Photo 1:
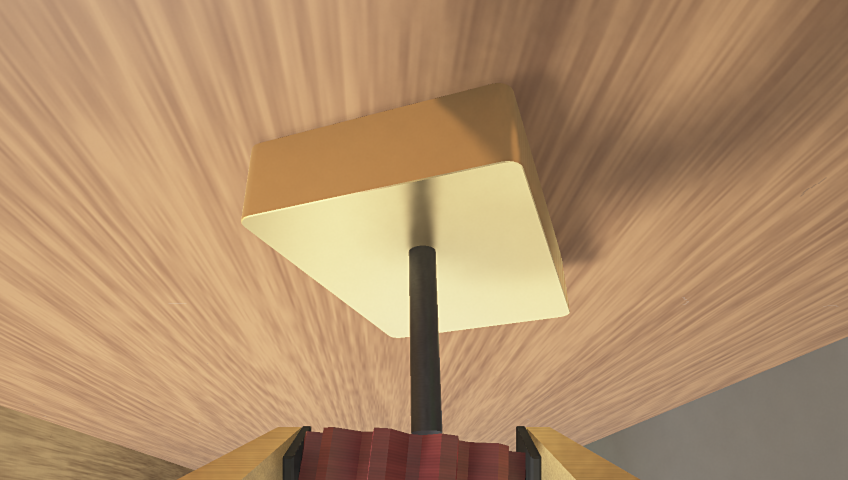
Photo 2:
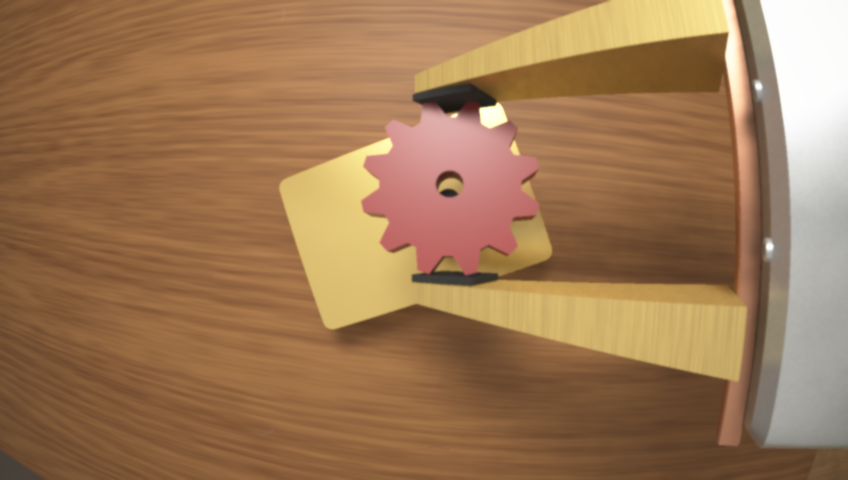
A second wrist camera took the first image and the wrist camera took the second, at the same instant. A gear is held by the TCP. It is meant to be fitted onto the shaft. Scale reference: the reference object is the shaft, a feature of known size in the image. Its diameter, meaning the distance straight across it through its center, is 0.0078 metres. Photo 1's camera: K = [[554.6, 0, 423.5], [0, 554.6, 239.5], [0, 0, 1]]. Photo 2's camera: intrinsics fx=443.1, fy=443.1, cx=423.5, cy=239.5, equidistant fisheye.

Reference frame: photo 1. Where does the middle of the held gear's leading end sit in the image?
(415, 446)
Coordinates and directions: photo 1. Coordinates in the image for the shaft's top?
(426, 432)
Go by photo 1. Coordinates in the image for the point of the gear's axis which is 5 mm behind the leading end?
(413, 468)
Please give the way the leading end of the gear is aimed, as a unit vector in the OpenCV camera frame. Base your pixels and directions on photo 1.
[0.09, -0.89, 0.45]
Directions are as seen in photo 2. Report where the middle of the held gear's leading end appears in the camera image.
(451, 191)
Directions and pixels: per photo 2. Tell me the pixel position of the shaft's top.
(448, 200)
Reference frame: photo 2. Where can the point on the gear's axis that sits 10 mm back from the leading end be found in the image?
(449, 184)
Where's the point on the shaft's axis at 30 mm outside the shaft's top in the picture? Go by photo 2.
(443, 193)
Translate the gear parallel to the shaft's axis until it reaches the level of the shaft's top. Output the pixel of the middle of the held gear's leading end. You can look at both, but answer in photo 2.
(451, 191)
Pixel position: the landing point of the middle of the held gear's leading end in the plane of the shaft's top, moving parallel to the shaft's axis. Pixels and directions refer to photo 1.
(415, 432)
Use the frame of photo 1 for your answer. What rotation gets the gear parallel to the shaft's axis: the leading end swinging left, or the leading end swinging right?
Left
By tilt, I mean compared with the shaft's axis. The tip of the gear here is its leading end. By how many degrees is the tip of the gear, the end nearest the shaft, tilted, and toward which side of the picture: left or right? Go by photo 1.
7° to the right
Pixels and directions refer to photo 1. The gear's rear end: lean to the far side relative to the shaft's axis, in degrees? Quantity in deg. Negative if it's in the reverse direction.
1
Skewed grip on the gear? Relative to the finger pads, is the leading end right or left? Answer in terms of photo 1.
Right
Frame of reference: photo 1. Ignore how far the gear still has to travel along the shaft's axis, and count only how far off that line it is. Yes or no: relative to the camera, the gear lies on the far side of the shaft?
No
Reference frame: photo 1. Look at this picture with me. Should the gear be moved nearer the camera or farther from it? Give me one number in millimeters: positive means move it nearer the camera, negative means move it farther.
-1.0 mm
